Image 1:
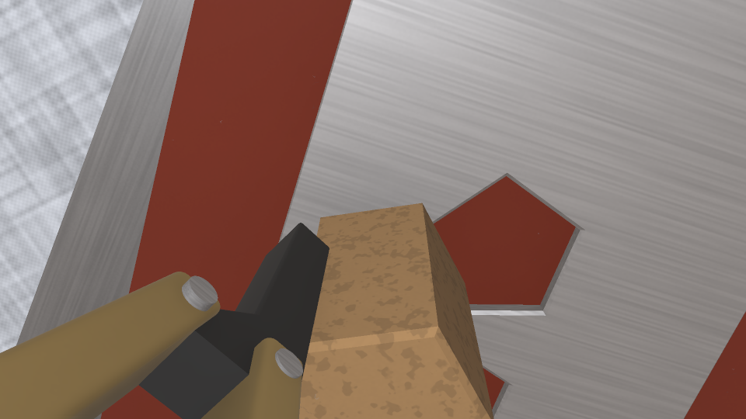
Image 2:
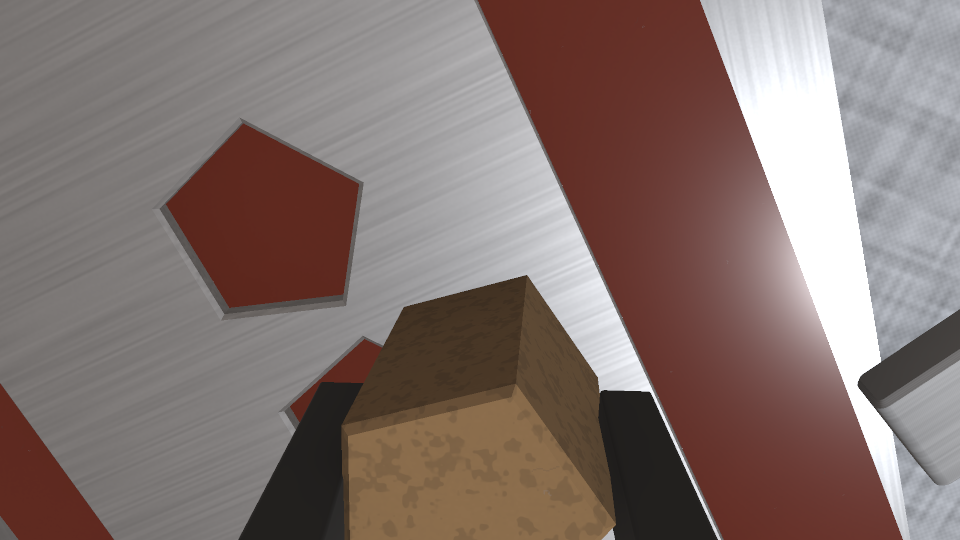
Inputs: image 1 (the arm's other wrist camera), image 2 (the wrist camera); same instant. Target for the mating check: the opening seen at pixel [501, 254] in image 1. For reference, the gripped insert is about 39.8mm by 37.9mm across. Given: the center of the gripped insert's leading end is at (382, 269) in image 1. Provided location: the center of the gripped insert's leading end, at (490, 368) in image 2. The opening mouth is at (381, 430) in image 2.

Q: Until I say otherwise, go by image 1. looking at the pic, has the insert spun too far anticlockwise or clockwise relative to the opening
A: clockwise
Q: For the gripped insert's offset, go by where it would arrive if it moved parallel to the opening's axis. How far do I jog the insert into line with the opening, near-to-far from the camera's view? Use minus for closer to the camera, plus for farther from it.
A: +8 mm
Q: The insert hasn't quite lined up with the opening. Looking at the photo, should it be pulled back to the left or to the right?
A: It should be pulled back to the right.
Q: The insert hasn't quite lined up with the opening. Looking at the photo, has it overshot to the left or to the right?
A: It has overshot to the left.
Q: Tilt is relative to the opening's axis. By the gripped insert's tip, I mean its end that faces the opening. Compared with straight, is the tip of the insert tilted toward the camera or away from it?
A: The tip is tilted 5° toward the camera.
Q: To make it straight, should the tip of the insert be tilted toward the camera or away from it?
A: The tip should be tilted 5° away from the camera.
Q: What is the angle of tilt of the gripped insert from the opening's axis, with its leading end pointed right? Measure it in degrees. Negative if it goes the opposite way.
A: 1
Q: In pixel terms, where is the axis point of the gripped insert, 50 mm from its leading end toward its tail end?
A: (381, 404)
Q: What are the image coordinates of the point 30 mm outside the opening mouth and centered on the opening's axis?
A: (523, 306)
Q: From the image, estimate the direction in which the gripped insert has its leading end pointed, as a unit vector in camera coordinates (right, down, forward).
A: [0.01, -0.41, 0.91]
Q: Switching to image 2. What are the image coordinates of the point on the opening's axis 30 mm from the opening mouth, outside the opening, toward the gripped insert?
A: (360, 512)
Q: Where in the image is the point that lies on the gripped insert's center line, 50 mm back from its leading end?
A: (465, 505)
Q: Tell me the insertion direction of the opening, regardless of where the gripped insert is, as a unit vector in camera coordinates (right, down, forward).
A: [0.02, -0.33, 0.94]
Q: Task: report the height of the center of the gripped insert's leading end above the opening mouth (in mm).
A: 13 mm
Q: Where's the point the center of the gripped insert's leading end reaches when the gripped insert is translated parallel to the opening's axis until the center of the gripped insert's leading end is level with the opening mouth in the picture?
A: (490, 342)
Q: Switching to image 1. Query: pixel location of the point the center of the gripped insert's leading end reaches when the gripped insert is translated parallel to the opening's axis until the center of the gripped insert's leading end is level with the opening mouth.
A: (382, 249)
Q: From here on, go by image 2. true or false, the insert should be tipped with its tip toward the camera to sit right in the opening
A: true
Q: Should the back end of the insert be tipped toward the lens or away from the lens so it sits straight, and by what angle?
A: Away from the lens, 3°
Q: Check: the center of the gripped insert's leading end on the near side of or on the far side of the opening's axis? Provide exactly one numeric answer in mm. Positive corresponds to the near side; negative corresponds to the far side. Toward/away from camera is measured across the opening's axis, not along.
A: 24
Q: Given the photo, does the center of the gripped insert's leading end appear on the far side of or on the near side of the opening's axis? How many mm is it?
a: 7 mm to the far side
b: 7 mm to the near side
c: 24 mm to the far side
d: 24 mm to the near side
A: d
